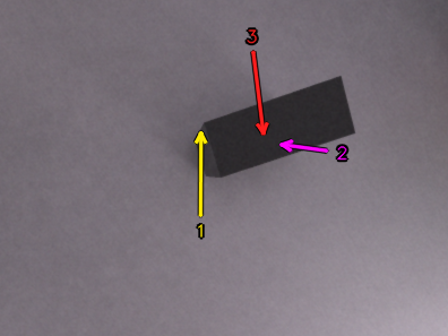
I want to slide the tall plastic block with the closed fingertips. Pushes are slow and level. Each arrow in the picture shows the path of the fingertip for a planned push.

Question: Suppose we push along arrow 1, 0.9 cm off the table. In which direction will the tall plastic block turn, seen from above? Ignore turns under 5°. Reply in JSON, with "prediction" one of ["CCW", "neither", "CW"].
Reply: {"prediction": "CW"}
